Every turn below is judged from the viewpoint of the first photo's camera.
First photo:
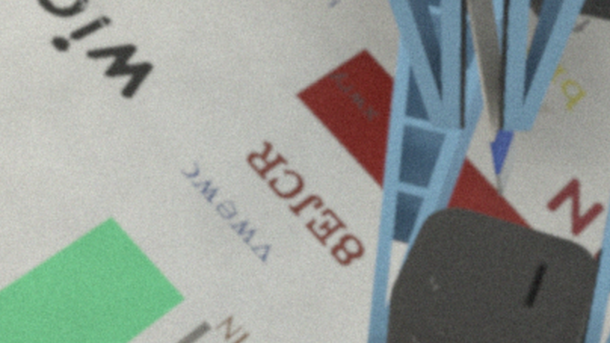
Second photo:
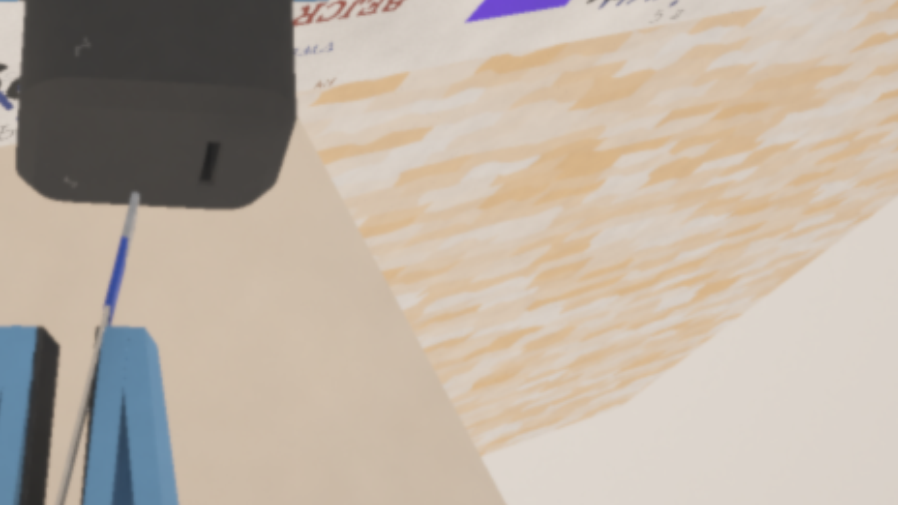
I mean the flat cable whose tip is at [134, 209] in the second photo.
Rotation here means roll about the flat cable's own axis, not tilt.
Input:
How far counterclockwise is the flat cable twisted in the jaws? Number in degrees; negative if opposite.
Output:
-15
